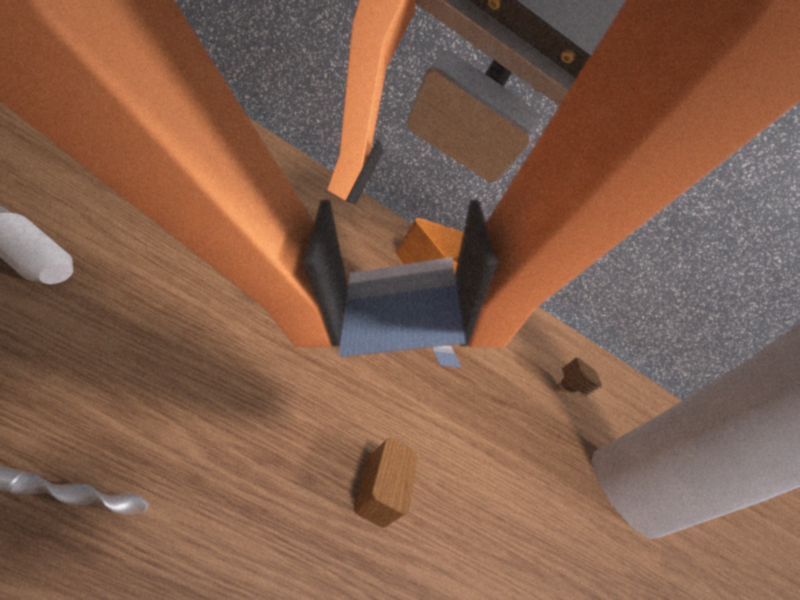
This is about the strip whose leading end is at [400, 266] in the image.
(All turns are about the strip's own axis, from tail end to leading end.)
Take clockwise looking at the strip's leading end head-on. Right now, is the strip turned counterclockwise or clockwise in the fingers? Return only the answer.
Clockwise

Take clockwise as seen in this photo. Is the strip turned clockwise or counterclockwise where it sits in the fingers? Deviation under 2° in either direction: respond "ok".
Counterclockwise

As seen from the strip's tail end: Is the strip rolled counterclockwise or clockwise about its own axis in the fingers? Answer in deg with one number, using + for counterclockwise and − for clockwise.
+12.1

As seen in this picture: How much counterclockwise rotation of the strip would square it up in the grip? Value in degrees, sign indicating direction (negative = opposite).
-12.1
